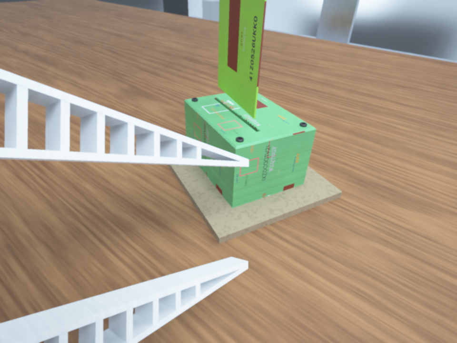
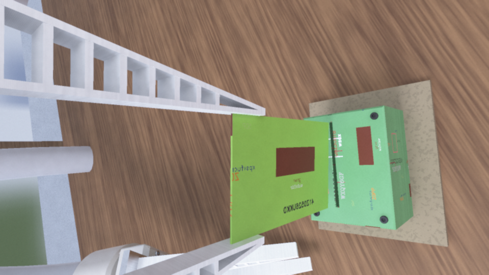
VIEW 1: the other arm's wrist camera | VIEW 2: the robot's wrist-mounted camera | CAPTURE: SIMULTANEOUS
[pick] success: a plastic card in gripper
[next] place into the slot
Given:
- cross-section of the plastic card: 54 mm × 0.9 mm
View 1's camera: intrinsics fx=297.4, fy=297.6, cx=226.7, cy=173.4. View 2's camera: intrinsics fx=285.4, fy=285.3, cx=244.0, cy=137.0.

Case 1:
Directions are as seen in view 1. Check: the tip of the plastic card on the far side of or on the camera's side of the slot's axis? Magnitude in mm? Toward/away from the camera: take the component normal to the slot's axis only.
Camera's side, 0.3 mm

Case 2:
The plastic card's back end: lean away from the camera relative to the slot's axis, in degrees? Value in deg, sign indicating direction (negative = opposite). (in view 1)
0

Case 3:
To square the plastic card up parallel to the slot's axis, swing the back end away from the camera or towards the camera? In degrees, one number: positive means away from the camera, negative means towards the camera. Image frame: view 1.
0

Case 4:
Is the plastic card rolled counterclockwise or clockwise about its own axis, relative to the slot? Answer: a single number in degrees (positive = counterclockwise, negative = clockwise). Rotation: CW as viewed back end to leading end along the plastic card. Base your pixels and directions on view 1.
-5
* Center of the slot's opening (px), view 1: [234, 112]
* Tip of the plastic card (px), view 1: [234, 100]
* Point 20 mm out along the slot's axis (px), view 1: [235, 80]
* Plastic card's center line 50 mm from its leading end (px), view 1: [239, 7]
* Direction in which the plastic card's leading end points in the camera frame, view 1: [-0.03, 0.81, 0.58]
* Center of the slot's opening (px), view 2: [333, 164]
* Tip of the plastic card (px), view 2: [327, 165]
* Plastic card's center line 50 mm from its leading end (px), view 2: [281, 171]
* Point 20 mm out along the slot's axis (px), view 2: [318, 166]
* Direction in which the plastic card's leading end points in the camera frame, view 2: [0.68, 0.01, 0.73]
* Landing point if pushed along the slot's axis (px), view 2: [333, 164]
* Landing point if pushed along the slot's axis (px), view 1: [234, 112]
